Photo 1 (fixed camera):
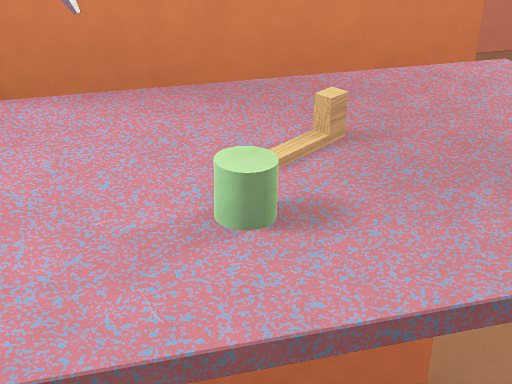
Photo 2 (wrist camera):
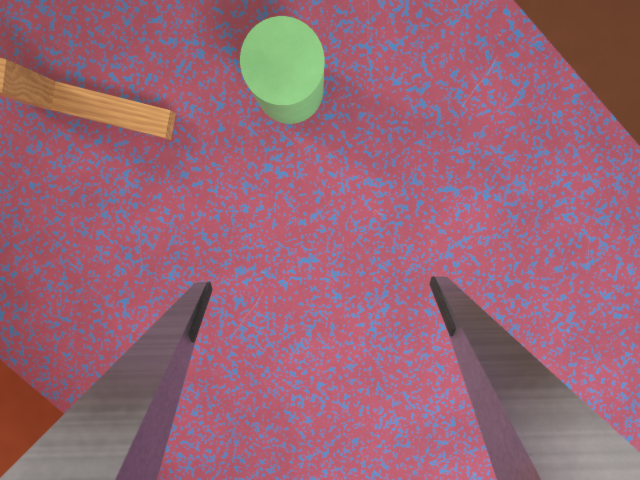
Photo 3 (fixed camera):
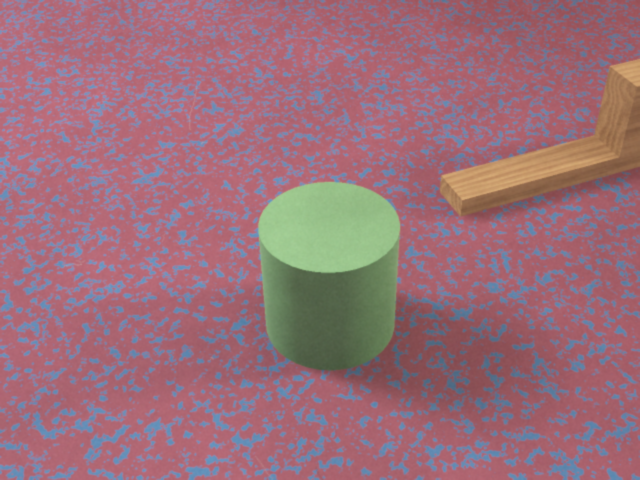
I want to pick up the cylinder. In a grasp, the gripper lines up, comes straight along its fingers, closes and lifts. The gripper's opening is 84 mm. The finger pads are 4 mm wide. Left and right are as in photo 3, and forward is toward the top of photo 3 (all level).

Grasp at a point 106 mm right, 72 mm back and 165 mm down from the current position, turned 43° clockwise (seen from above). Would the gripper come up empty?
Yes
